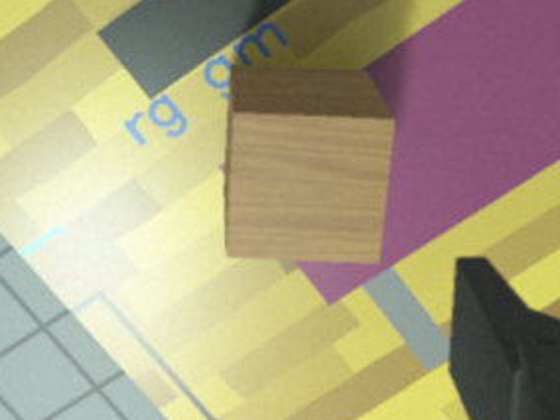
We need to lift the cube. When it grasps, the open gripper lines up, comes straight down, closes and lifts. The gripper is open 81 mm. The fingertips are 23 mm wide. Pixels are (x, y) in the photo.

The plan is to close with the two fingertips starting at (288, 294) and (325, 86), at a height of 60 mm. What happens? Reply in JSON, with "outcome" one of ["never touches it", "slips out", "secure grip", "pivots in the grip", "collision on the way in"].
{"outcome": "never touches it"}
